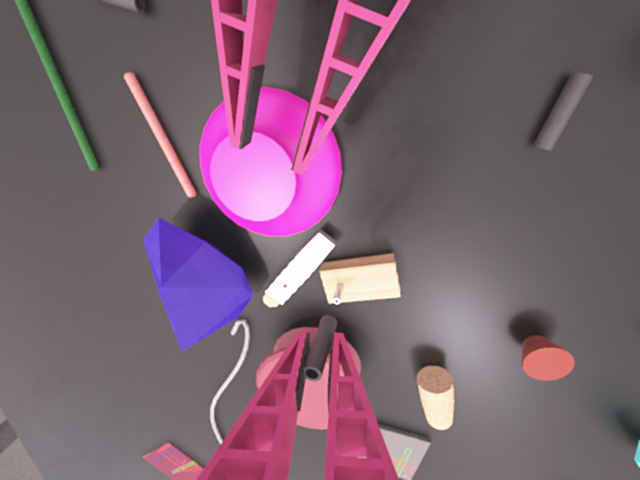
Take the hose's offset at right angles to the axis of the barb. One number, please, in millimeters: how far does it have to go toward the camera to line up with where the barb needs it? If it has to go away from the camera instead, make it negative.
-8 mm

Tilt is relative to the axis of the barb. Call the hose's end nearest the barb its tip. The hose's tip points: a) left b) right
b
